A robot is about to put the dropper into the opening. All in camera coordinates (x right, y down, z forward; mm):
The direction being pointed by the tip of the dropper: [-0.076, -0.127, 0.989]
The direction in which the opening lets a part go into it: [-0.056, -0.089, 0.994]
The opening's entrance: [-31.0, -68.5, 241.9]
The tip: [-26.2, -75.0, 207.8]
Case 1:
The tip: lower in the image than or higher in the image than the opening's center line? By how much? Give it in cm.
0.94 cm higher
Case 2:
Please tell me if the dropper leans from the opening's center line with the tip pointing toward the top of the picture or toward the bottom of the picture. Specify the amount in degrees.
2° up
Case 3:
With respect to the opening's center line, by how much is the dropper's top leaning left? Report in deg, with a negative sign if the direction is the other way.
-1
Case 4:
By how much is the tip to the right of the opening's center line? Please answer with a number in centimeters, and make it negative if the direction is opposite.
0.29
